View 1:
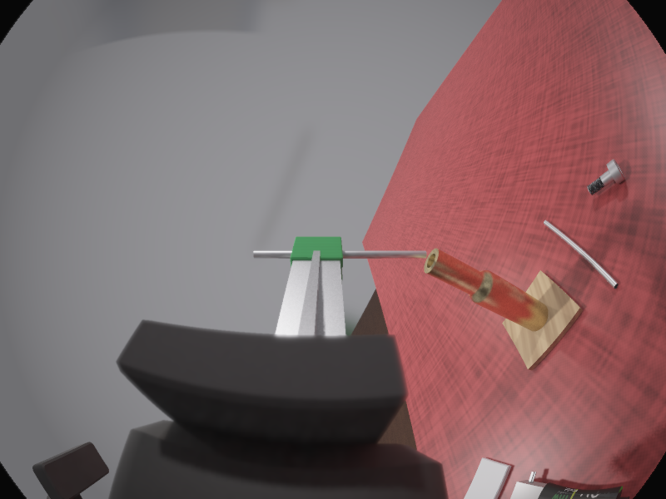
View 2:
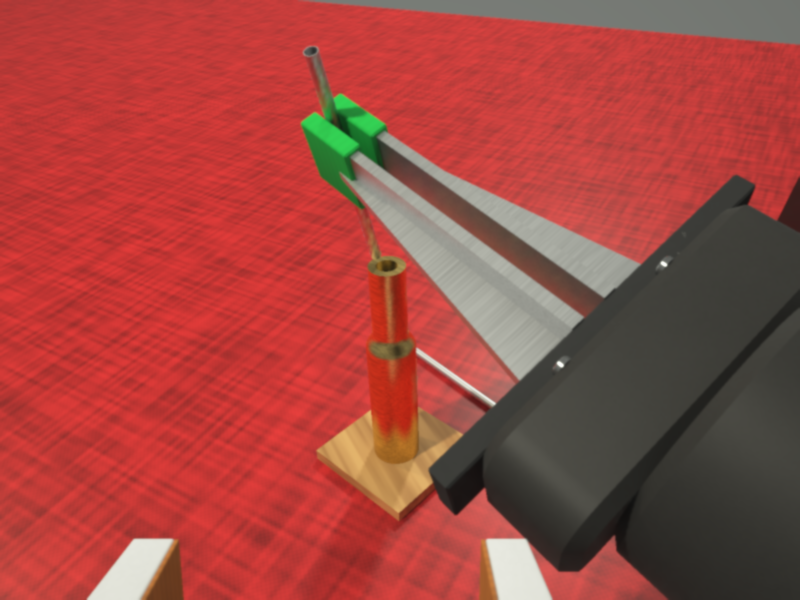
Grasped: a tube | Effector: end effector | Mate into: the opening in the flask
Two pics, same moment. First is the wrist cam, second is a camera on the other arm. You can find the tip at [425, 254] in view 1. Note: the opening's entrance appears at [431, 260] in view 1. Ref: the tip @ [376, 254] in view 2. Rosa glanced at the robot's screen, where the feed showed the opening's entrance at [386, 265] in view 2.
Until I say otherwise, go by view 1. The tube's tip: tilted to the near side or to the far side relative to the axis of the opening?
Far side
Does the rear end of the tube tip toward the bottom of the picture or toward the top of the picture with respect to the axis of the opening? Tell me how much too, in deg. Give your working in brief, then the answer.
Tip at [425, 254]
50 mm back along its center line: [333, 254]
If it were straight, that would be at [342, 215]
The difference has a component of 38.7 px toward the bottom of the picture
At about 1.91 px/mm, that's 38.7 / 1.91 = 20.3 mm
Its rear end leans asin(20.3 / 50) = 24° that way, so its tip points toward the top of the picture
So: 24 degrees down
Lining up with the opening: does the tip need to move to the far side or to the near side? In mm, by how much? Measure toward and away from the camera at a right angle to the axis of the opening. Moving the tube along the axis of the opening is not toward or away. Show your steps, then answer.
View 1: tip at [425, 254], opening at [431, 260]
View 2: tip at [376, 254], opening at [386, 265]
Let g be the gap along the axis, d the offset away from view 1's camera, and s the offset downward in view 1
s ≈ -1.6 mm
In view 1 it looks 4.4 mm out along the axis: 0.93 g + 0.37 d = 4.4
In view 2 it looks -3.8 mm across the axis (right is positive): -0.86 d - 0.51 s = -3.8
Solving: g = 2.6 mm, d = 5.4 mm
So: 5.4 mm to the near side
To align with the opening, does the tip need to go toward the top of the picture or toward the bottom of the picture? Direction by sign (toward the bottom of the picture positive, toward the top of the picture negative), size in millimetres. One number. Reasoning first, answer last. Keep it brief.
Tip at [425, 254], opening at [431, 260]
Gap along the axis ≈ 2.6 mm
Pushed straight in, it lands at [429, 256]
Its miss has a component of 3.0 px toward the top of the picture
Scale that way ≈ 1.85 px/mm
Offset = 3.0 / 1.85 = 1.6 mm
So: +1.6
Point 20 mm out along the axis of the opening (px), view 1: [398, 244]
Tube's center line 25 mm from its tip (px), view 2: [362, 212]
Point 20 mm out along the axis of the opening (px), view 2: [384, 218]
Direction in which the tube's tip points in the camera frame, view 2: [0.16, 0.52, 0.84]
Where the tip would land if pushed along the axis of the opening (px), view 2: [376, 260]
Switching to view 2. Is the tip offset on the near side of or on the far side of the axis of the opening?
Far side
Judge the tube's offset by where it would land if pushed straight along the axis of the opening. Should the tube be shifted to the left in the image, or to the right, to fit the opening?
It should be shifted to the right.
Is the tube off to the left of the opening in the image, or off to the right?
It's off to the left.
